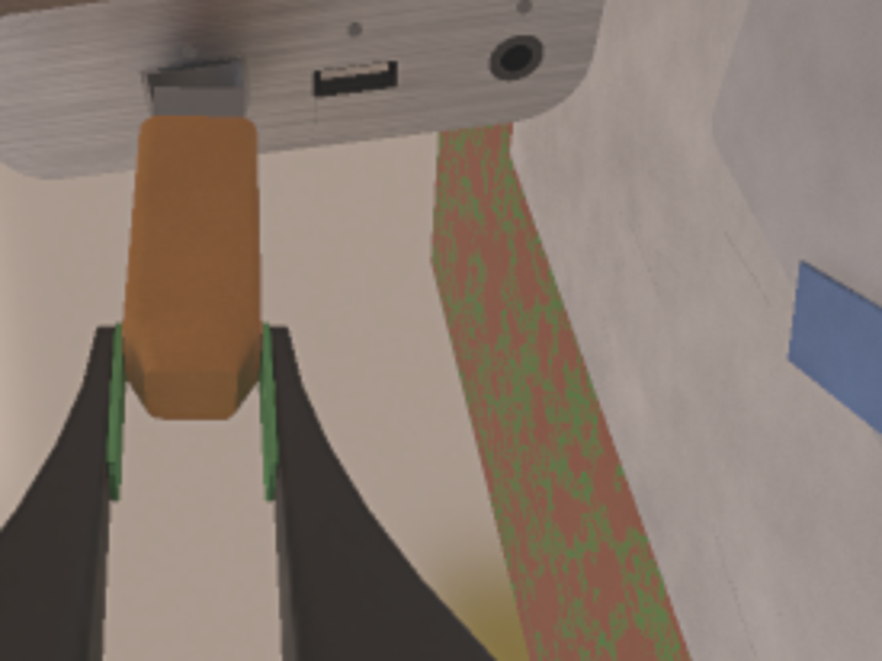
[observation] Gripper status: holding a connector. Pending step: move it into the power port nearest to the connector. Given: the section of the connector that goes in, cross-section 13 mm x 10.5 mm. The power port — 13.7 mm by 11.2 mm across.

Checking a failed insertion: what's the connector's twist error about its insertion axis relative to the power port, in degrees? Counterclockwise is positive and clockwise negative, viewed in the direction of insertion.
-8.1°
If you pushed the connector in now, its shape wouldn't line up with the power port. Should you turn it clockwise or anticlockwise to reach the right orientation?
Turn it anticlockwise.
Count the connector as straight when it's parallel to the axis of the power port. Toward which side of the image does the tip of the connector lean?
Right
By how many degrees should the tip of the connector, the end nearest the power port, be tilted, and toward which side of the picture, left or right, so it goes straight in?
2.7° to the left
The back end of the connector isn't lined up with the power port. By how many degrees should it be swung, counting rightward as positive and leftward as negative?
+2.7°
